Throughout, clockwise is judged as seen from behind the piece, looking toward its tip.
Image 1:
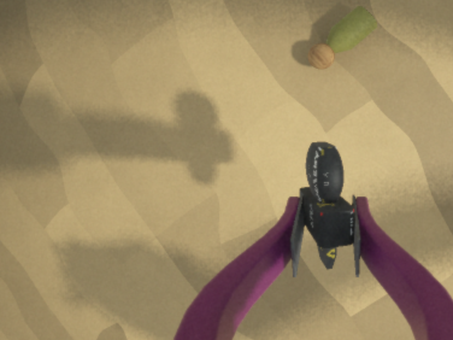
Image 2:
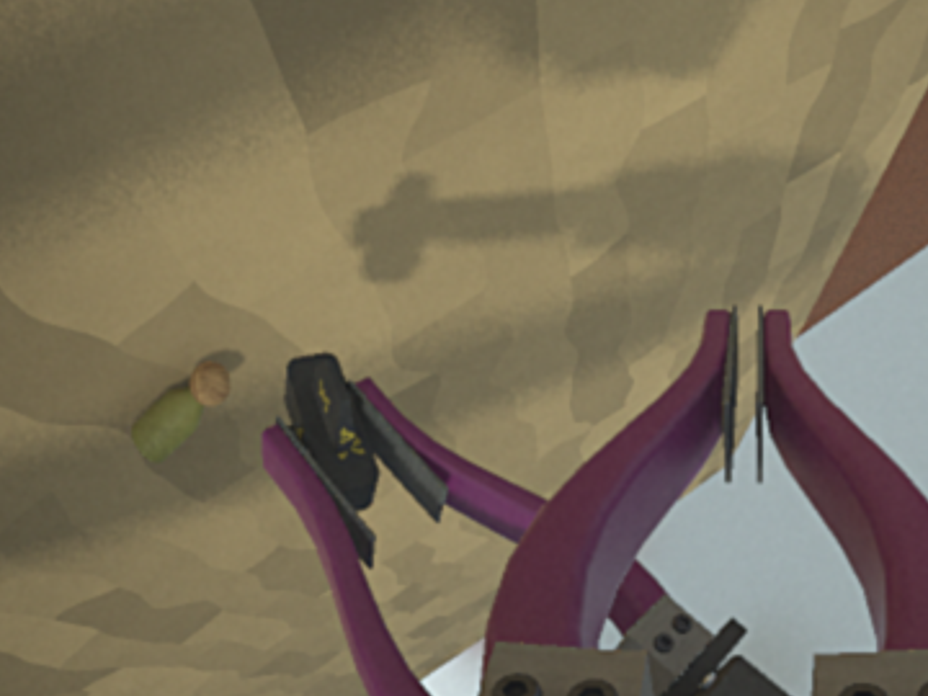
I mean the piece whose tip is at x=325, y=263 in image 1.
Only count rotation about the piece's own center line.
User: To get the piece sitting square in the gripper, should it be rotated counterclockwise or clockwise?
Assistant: clockwise
